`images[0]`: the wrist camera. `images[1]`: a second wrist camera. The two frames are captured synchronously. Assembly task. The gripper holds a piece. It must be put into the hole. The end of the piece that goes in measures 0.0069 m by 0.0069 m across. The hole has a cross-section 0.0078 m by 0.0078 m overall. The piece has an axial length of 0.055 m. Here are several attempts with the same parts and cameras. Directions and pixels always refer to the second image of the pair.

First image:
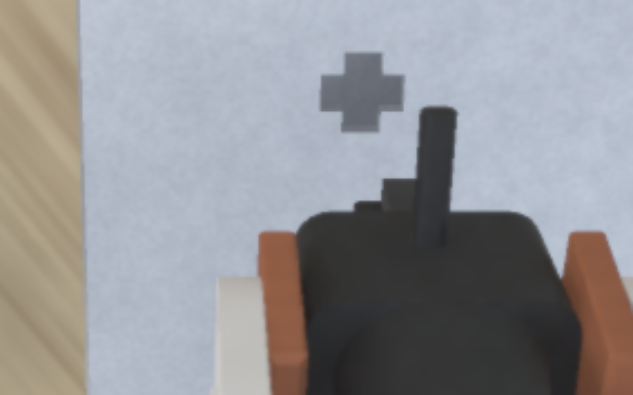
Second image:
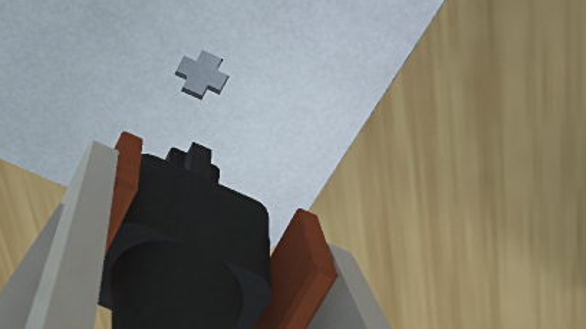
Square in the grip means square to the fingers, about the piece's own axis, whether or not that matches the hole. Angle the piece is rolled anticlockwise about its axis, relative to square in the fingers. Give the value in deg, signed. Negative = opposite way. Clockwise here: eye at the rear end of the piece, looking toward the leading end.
0

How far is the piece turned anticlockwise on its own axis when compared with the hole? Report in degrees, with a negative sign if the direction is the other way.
0

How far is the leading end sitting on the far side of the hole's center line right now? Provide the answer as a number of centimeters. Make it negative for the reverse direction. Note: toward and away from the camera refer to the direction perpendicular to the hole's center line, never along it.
0.0

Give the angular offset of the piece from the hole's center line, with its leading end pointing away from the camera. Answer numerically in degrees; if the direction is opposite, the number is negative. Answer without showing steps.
0

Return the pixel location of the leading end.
(191, 163)

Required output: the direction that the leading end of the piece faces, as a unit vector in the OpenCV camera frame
[0.14, -0.45, 0.88]

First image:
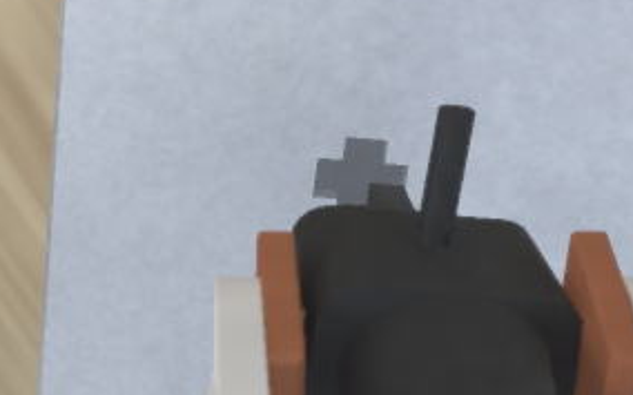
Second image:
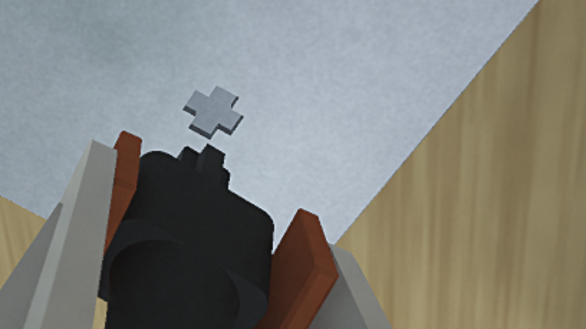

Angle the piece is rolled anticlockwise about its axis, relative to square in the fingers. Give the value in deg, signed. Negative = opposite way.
-6

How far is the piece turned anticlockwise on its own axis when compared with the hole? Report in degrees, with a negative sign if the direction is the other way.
-1

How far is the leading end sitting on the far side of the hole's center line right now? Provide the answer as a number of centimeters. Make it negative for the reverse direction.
0.2

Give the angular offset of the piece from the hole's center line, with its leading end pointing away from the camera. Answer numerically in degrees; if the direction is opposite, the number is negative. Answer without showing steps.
0

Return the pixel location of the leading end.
(202, 164)

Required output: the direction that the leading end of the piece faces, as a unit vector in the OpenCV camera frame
[0.21, -0.45, 0.87]

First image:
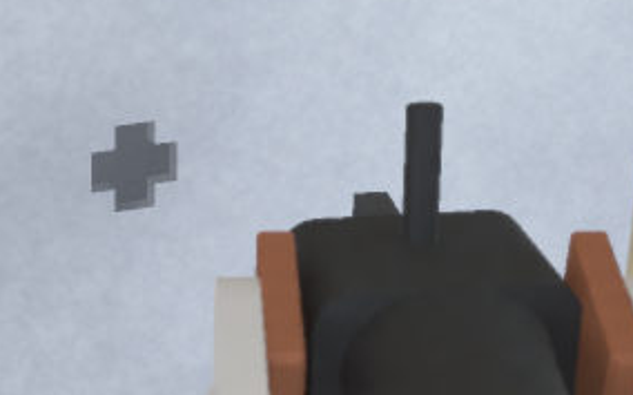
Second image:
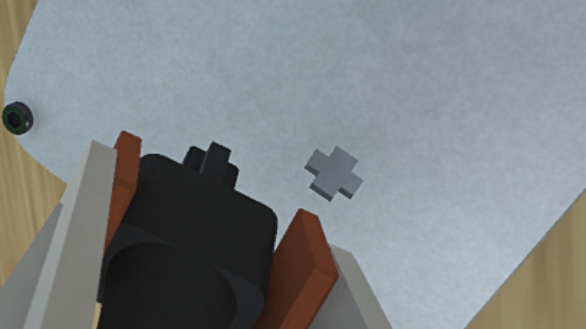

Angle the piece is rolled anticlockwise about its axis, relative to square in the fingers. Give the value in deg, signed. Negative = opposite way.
1

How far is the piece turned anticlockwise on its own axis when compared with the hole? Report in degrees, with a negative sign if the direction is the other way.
1

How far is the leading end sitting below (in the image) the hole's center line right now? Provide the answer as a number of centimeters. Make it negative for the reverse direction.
-0.6

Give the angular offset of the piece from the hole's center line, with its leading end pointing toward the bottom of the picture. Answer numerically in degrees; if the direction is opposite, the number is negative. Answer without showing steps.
-10

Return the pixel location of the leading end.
(211, 162)

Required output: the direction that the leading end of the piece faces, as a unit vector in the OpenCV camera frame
[0.26, -0.47, 0.85]

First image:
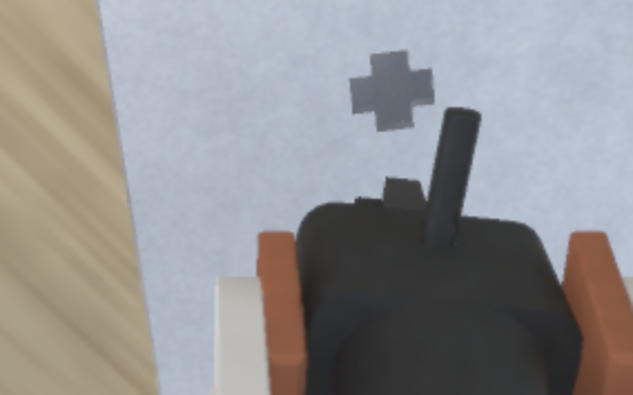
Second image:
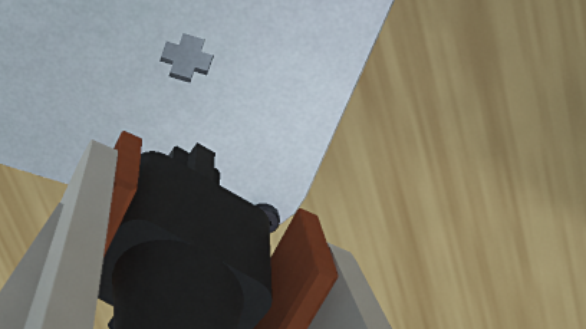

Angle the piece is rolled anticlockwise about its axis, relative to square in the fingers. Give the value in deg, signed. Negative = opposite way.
-7

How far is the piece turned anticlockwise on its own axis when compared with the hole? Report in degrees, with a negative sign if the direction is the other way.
-14

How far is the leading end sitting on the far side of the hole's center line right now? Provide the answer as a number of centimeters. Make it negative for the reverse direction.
0.2

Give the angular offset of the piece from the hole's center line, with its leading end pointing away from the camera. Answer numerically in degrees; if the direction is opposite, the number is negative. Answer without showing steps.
0

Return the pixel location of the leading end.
(192, 163)

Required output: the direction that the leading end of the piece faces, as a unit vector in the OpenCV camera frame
[0.14, -0.45, 0.88]

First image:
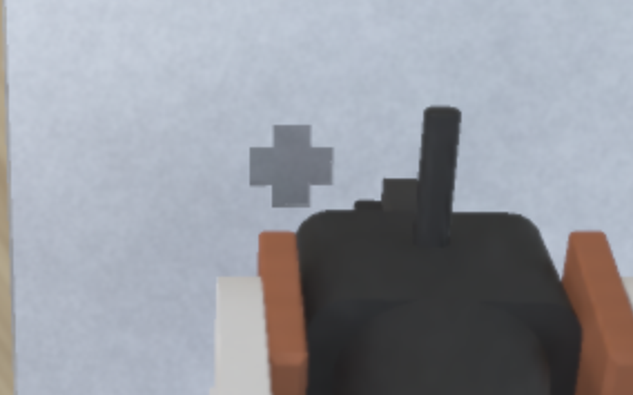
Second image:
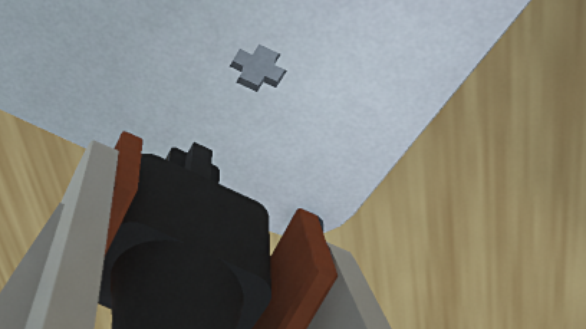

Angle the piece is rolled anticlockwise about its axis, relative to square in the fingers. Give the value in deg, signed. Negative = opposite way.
-1

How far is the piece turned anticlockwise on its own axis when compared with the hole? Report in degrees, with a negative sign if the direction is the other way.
-1

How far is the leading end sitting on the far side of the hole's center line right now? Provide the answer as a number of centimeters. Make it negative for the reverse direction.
0.0

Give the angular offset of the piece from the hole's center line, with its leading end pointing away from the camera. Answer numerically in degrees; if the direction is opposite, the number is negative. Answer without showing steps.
11

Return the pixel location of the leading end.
(191, 163)

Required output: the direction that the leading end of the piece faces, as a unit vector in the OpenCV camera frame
[0.14, -0.45, 0.88]

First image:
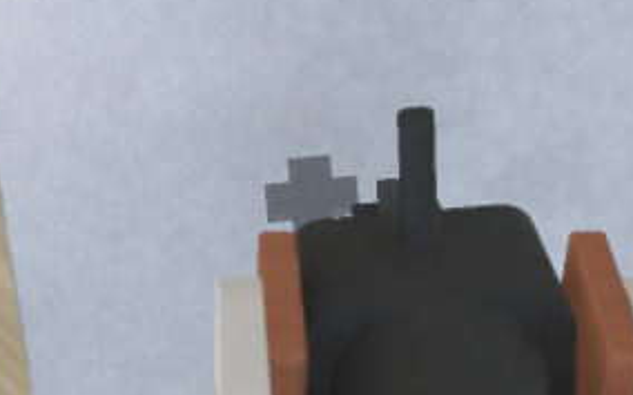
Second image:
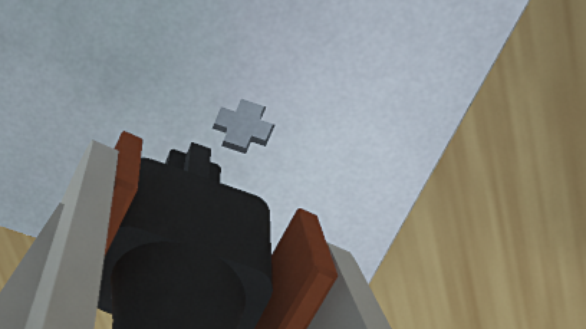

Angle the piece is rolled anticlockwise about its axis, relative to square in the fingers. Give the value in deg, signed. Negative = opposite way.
5

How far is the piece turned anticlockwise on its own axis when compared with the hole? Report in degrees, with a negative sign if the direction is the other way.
-1

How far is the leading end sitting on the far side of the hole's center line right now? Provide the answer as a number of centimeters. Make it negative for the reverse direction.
0.1

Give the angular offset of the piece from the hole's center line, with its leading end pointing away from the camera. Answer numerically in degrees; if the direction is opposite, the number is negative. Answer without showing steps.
0

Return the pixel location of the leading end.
(192, 163)

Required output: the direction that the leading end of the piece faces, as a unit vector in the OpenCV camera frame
[0.14, -0.45, 0.88]
